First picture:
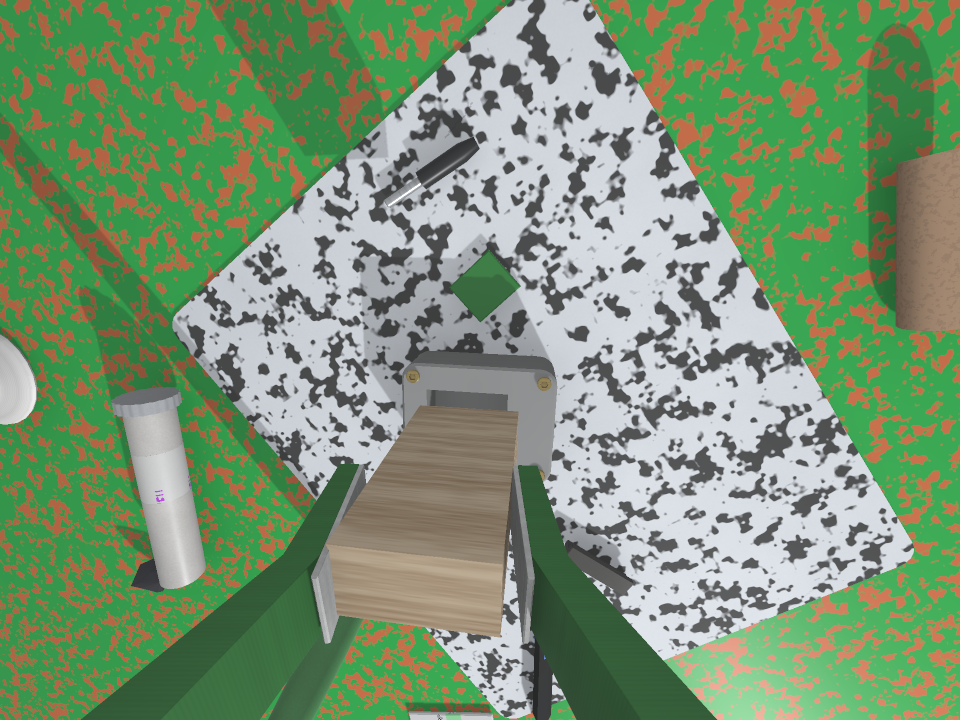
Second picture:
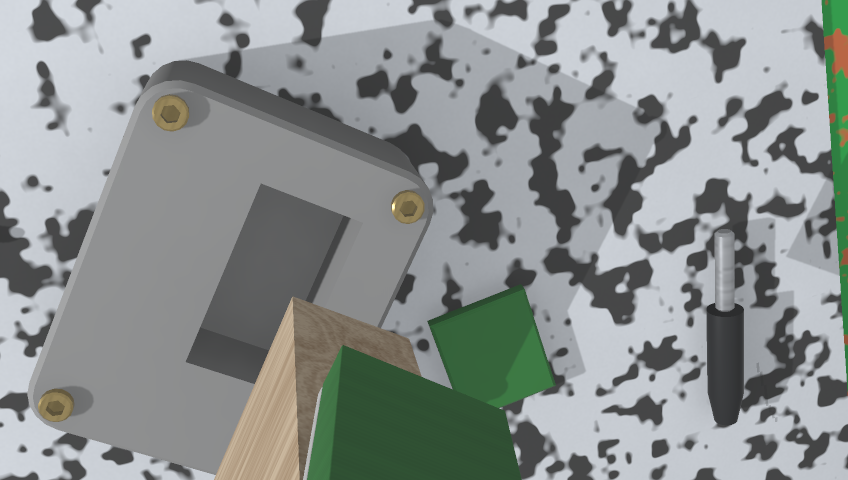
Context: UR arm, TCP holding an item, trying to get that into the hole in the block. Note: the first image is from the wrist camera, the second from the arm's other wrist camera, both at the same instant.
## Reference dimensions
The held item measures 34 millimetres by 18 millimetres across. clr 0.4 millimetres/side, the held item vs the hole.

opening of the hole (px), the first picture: [466, 412]
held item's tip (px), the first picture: [468, 431]
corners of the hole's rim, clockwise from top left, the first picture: [426, 389], [507, 394], [506, 435], [427, 429]
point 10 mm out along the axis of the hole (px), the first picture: [462, 422]
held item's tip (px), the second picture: [306, 419]
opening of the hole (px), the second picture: [273, 292]
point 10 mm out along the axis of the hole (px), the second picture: [276, 315]
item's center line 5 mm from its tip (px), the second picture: [307, 436]
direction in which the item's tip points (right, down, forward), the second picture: [-0.14, -0.29, 0.95]
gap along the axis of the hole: 31.5 mm
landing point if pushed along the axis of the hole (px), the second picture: [293, 331]
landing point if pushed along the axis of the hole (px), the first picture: [479, 400]
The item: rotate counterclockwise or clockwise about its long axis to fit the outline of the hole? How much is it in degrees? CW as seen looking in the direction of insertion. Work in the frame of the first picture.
0°
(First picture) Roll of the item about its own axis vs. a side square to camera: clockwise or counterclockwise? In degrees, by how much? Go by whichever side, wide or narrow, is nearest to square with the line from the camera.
17° counterclockwise
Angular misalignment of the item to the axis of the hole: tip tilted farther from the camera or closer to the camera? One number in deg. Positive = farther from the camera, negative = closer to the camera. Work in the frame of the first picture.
-3
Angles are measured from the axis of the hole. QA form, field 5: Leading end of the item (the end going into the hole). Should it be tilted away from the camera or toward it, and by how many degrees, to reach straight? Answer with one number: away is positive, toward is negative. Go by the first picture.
3°
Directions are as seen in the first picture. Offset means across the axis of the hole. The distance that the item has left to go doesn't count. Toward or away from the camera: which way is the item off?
Toward the camera
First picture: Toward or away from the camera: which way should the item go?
Away from the camera
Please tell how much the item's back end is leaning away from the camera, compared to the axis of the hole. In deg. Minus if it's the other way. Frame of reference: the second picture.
-2
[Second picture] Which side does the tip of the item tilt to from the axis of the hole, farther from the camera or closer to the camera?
farther
